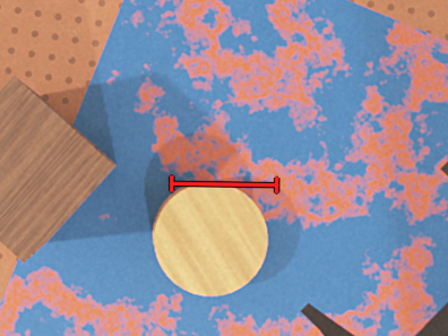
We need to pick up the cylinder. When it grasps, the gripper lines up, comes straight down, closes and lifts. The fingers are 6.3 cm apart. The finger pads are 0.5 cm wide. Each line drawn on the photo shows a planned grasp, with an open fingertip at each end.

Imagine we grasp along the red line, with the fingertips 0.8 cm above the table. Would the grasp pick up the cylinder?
No.
